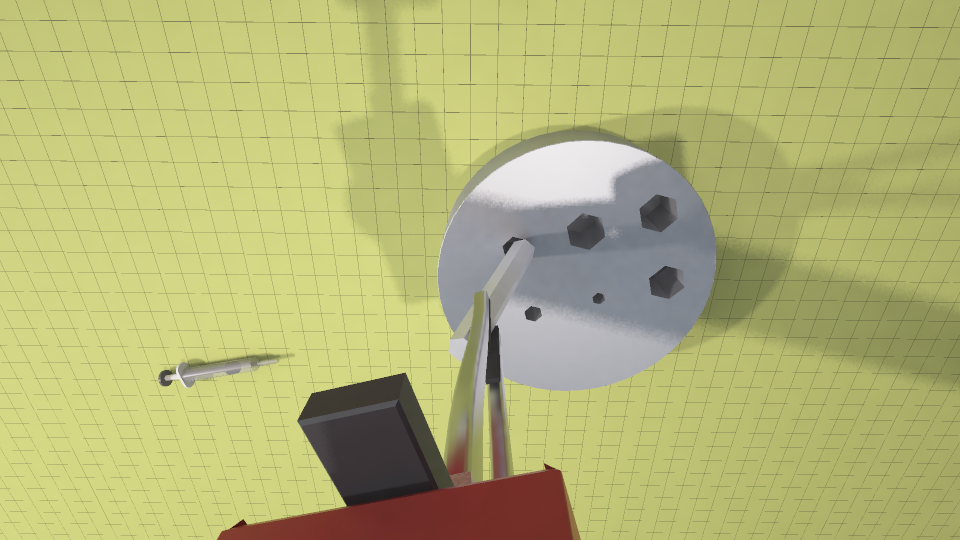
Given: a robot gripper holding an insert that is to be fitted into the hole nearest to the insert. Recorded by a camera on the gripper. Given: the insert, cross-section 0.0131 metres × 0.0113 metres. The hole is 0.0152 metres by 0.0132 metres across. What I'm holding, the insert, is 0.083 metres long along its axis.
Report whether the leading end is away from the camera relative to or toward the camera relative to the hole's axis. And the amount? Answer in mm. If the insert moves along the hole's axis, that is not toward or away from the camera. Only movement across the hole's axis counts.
0 mm
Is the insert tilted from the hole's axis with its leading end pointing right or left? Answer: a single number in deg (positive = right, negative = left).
21
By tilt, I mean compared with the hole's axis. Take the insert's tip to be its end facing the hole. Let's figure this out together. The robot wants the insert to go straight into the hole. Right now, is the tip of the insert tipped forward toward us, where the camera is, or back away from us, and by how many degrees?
Forward toward us, 3 degrees.
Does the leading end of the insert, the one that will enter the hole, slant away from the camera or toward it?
toward
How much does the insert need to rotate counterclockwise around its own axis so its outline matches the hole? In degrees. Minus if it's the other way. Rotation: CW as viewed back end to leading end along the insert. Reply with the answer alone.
23
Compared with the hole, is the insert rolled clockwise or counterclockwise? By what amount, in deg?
23° clockwise
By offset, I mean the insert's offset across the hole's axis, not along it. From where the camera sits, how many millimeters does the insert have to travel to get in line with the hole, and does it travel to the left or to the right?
4 mm, to the left
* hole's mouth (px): (516, 249)
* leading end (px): (523, 249)
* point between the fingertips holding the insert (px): (488, 314)
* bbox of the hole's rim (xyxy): [502, 237, 529, 261]
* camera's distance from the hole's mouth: 24.4 cm
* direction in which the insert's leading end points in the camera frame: [0.36, -0.50, 0.79]
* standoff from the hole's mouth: 3 mm
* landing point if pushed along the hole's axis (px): (523, 247)
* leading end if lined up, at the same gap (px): (516, 251)
